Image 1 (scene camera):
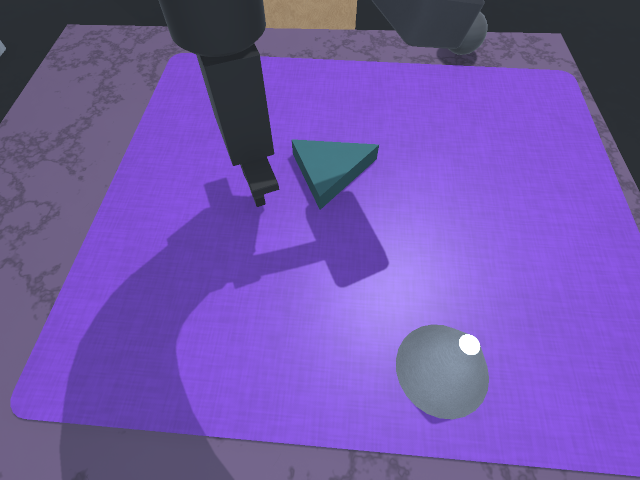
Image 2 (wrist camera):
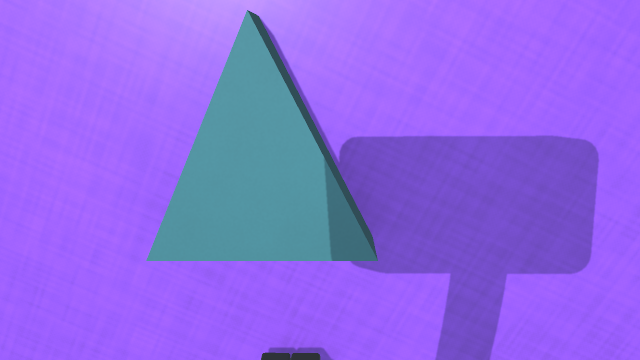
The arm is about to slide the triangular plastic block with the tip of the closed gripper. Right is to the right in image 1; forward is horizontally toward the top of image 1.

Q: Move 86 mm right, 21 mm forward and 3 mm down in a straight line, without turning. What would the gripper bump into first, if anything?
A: The triangular plastic block
